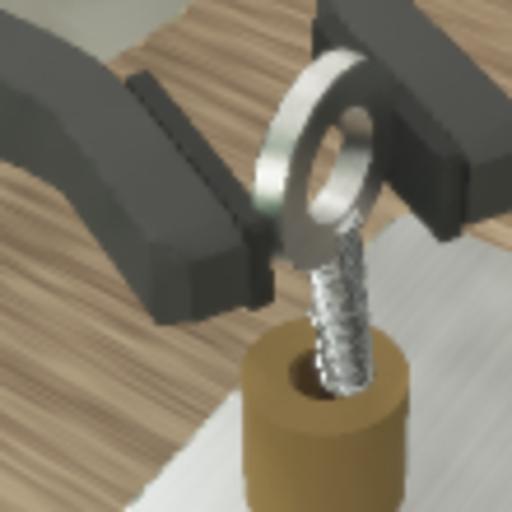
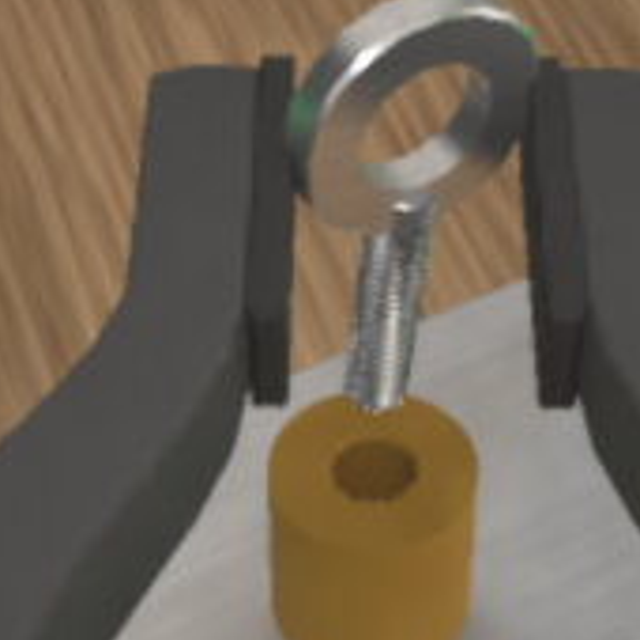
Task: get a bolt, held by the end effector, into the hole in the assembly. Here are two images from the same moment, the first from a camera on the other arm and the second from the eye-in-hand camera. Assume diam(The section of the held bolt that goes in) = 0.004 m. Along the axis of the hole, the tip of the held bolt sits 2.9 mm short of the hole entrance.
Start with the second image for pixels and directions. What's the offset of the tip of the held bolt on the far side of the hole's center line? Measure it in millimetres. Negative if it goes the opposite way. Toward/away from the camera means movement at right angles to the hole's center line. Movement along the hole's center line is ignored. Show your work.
The second image: tip at (374, 388), hole at (373, 467)
The first image: tip at (347, 376), hole at (325, 373)
Let g be the gap along the axis, d the offset away from the second image's camera, and s the offset to the right in the second image
s ≈ 0.0 mm
In the second image it looks 4.7 mm out along the axis: 0.66 g + 0.75 d = 4.7
In the first image it looks -0.2 mm out along the axis: 0.71 g - 0.63 d - 0.32 s = -0.2
Solving: g = 3.0 mm, d = 3.7 mm
Final answer: 3.7
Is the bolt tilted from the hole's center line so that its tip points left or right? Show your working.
Tip at (374, 388)
20 mm back along its center line: (412, 133)
If it were straight, that would be at (379, 131)
The difference has a component of 33.0 px right
At about 18.5 px/mm, that's 33.0 / 18.5 = 1.8 mm
Its tail end leans asin(1.8 / 20) = 5° that way, so its tip points left
Final answer: Left
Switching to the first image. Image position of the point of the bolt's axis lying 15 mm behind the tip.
(332, 228)
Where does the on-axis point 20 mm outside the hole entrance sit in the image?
(326, 168)
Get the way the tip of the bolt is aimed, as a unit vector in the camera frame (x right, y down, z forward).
[0.05, 0.72, 0.69]
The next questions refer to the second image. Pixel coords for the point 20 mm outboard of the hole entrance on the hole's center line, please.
(377, 216)
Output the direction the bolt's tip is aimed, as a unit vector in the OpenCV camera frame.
[-0.11, 0.74, 0.66]
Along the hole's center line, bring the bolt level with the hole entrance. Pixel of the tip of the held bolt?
(373, 421)
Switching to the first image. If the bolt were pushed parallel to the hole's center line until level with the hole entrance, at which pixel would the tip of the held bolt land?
(347, 404)
